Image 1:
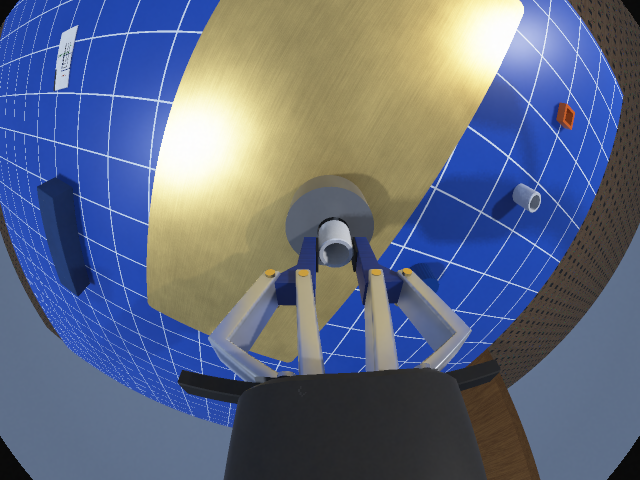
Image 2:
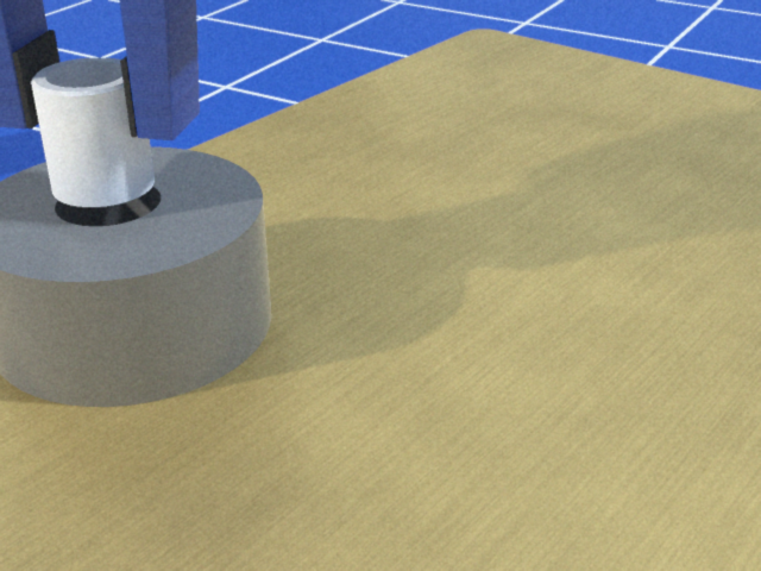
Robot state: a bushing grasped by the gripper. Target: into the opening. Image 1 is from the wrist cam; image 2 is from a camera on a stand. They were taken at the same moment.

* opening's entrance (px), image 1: (333, 231)
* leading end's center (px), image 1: (334, 234)
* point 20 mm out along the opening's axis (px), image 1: (335, 247)
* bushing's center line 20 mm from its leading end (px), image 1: (335, 251)
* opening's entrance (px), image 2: (108, 202)
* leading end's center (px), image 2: (103, 184)
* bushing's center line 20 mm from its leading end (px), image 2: (88, 88)
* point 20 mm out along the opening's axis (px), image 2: (93, 108)
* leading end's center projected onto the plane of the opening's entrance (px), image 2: (106, 202)
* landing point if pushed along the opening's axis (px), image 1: (333, 231)
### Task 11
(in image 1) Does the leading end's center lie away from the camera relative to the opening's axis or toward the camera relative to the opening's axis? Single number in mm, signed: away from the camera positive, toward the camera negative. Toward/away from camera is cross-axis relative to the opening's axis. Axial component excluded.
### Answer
-0.3
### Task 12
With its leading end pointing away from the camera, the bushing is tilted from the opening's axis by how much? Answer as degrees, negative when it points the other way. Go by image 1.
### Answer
0
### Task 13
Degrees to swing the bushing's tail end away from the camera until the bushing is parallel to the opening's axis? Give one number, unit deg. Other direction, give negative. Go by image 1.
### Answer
0
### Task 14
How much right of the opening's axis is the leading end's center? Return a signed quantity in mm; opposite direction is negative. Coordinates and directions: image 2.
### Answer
-0.3
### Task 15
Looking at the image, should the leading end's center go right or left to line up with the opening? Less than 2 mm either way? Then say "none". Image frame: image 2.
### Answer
none
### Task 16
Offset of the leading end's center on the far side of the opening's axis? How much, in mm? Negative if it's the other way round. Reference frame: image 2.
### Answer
-0.2
